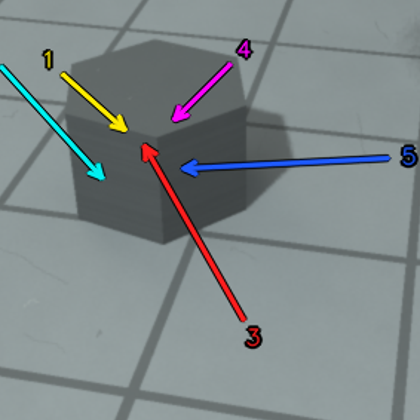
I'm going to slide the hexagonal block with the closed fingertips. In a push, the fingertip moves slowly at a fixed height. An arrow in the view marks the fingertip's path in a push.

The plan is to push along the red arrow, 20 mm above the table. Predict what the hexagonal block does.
It slides, and turns clockwise by about 15° (seen from above).
